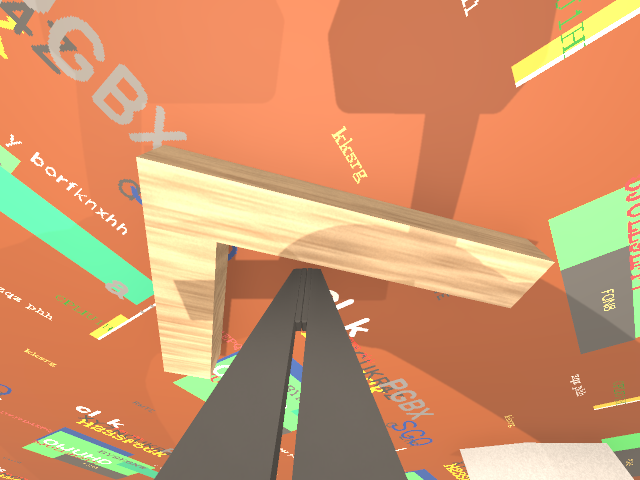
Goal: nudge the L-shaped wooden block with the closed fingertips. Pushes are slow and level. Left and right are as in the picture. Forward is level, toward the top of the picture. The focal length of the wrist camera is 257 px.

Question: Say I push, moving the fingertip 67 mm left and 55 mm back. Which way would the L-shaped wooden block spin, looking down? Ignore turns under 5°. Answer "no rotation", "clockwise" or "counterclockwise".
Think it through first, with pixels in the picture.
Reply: The push goes from [307, 272] to [191, 345].
In the picture, it goes mostly left.
The center of mass is at [279, 266].
The push's line passes below the center of mass.
Pushing left, below the center of mass, turns it clockwise.
Answer: clockwise

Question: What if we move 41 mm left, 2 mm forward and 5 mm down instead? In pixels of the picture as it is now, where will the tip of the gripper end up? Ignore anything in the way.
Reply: [217, 260]

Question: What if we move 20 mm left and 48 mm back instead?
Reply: [273, 340]

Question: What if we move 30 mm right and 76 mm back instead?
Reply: [361, 372]
